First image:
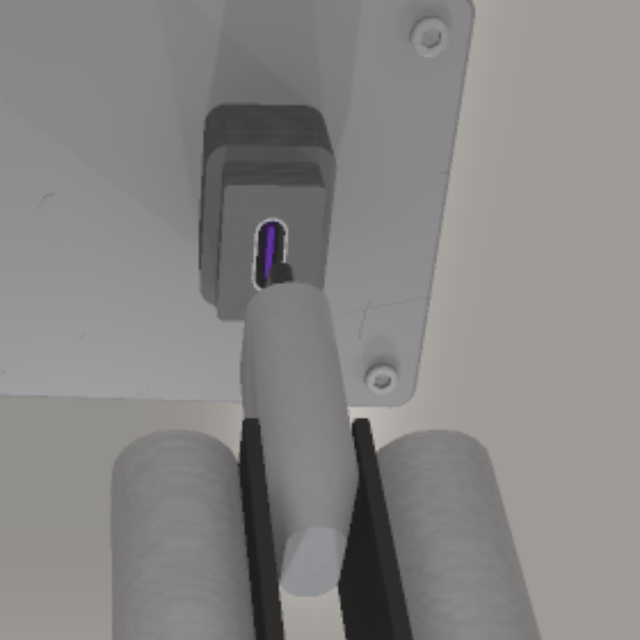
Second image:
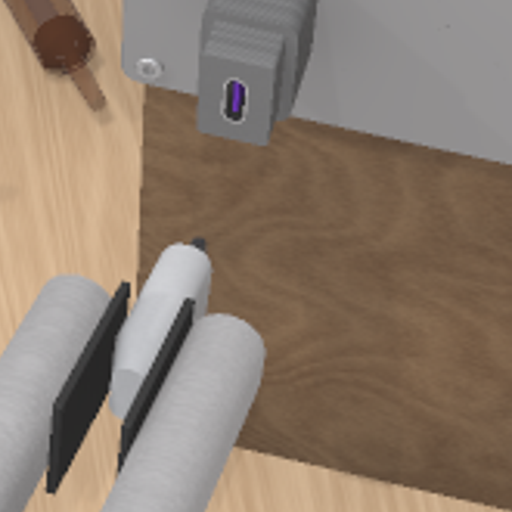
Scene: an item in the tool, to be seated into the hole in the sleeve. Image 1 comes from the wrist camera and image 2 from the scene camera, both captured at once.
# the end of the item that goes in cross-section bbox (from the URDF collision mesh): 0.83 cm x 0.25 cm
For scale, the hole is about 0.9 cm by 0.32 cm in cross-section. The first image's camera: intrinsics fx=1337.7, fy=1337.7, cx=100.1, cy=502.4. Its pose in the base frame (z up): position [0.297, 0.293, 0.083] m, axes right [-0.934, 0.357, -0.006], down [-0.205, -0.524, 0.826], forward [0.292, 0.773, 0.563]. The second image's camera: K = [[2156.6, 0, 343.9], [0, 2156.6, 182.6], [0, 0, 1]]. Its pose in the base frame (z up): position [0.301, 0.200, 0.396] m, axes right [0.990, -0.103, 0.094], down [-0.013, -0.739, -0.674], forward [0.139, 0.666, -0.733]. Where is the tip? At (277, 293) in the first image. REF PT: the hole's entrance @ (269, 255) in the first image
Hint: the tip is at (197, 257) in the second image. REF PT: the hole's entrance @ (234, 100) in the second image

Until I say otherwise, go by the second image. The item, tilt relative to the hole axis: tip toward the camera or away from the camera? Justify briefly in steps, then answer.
If it were straight, the item would be seen about 51° from end-on
It's seen about 38° from end-on
Its tail end leans 51 - 38 = 13° toward the camera, so its tip points away from the camera
So: away
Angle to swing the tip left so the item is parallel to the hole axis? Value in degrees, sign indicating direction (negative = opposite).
5
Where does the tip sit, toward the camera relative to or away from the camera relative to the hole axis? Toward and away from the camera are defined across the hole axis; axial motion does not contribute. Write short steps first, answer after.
The second image: tip at (197, 257), hole at (234, 100)
The first image: tip at (277, 293), hole at (269, 255)
Let g be the gap along the axis, d the offset away from the second image's camera, and s the offset to the right in the second image
s ≈ 2.7 mm
In the second image it looks 24.7 mm out along the axis: 0.72 g + 0.69 d = 24.7
In the first image it looks 3.8 mm out along the axis: 0.41 g - 0.85 d - 0.34 s = 3.8
Solving: g = 27.1 mm, d = 7.5 mm
So: away
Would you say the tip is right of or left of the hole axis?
right
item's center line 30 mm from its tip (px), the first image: (306, 514)
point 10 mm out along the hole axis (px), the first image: (274, 291)
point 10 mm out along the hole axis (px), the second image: (219, 144)
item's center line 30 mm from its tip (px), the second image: (138, 372)
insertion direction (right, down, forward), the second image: [0.21, -0.71, 0.68]
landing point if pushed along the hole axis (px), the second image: (240, 136)
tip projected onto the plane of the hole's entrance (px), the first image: (263, 194)
